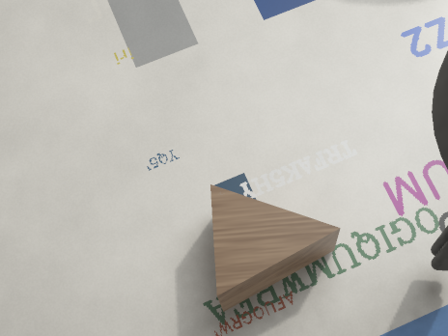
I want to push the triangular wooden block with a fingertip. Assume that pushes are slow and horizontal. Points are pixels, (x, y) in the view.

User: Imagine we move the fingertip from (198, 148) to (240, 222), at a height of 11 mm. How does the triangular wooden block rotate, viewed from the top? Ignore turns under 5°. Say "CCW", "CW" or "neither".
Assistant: CCW
